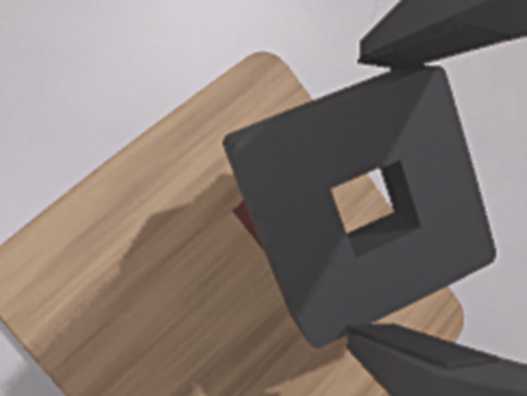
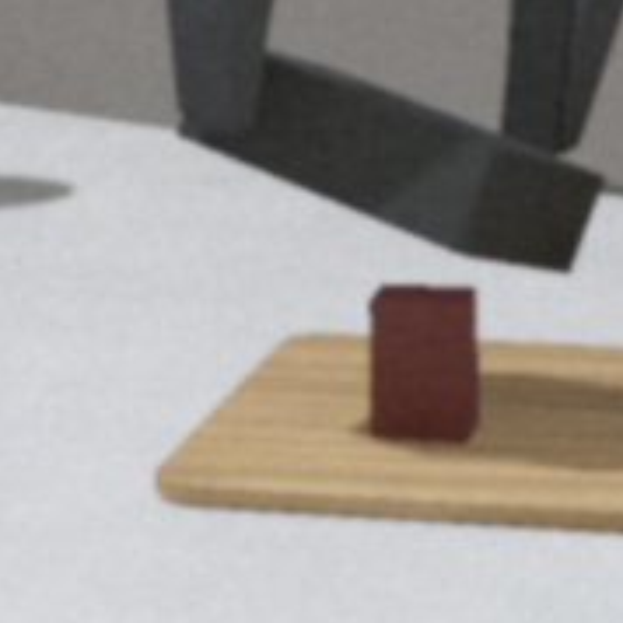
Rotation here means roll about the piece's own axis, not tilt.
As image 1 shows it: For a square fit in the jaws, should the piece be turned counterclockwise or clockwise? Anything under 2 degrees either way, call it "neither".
clockwise
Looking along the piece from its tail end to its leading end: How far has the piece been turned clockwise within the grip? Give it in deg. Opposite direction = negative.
-26
